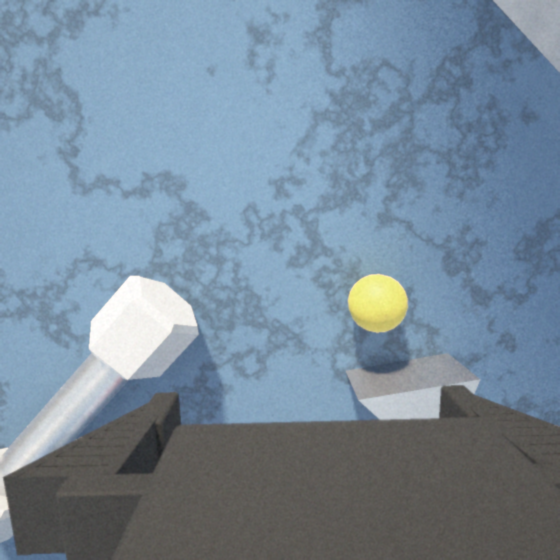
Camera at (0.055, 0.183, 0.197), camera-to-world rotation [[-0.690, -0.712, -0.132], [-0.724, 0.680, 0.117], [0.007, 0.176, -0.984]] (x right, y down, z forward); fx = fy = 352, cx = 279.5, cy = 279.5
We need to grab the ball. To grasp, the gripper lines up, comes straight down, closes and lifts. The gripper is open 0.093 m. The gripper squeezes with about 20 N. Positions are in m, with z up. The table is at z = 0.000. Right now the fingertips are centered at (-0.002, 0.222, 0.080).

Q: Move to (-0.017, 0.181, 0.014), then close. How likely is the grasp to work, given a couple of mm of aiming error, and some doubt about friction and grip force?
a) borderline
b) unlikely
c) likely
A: c
